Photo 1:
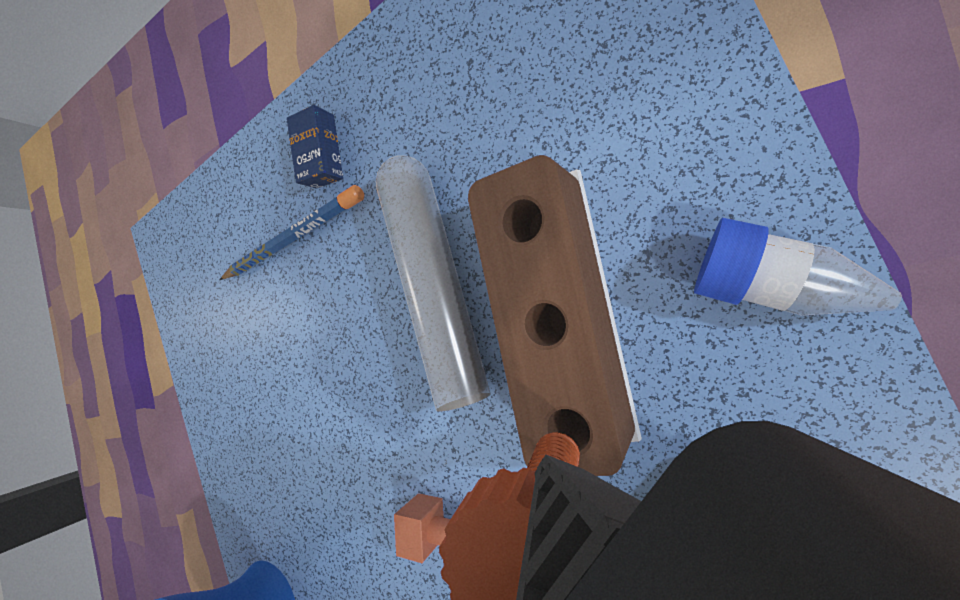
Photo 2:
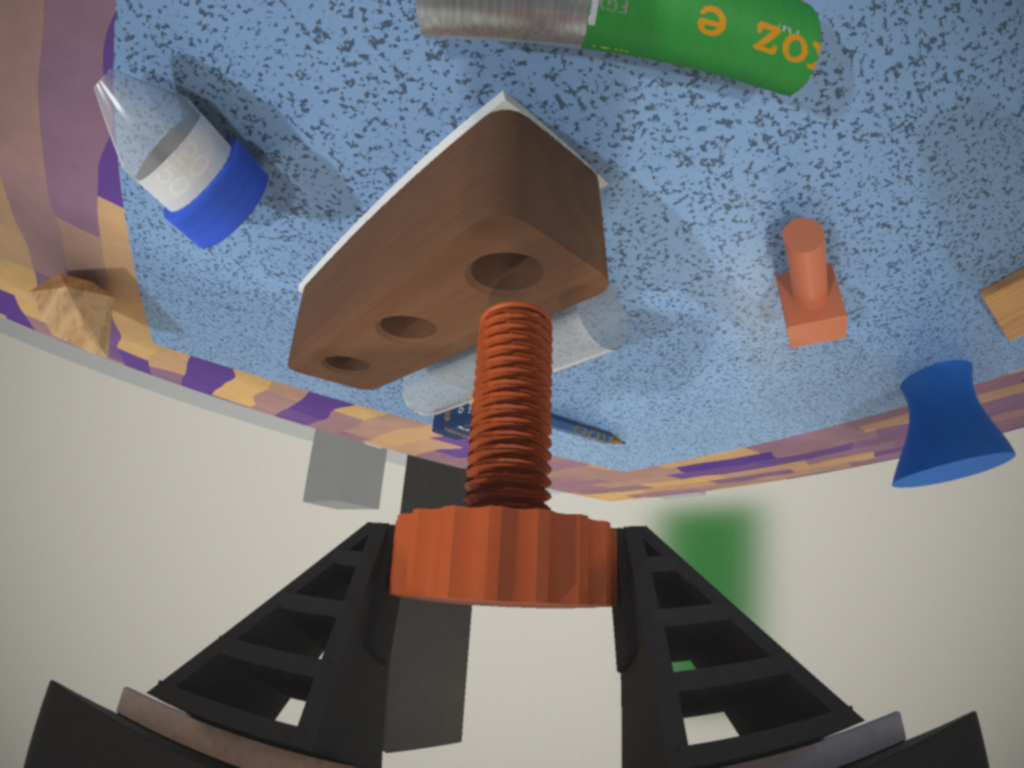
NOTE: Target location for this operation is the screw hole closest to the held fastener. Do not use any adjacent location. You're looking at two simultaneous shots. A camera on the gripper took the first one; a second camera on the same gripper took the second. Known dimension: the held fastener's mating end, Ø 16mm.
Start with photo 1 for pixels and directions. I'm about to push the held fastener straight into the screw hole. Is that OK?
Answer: No. Tilt the held fastener's tail end 9 degrees to the left and 4 degrees toward the top of the picture, pivoting on its leading end. Shift the held fastener 3.0 mm toward the top of the picture. Then slide it straight in.
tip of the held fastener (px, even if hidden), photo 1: [557, 452]
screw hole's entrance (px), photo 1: [567, 431]
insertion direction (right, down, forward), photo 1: [0.47, -0.06, 0.88]
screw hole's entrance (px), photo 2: [507, 276]
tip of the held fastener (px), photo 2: [516, 321]
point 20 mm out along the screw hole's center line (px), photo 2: [504, 356]
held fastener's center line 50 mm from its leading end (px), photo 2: [504, 560]
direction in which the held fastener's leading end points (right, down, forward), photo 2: [0.04, -0.88, 0.48]
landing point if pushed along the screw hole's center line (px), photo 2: [517, 272]
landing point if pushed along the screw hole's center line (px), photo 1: [568, 439]

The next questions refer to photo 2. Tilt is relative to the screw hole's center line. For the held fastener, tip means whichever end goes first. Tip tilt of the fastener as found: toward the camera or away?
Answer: As found, the tip is tilted 10° away from the camera.

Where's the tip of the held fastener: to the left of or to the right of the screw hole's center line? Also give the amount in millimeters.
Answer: right, 2.3 mm

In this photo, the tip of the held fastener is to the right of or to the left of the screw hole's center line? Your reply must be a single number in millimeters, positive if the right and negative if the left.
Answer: 2.3
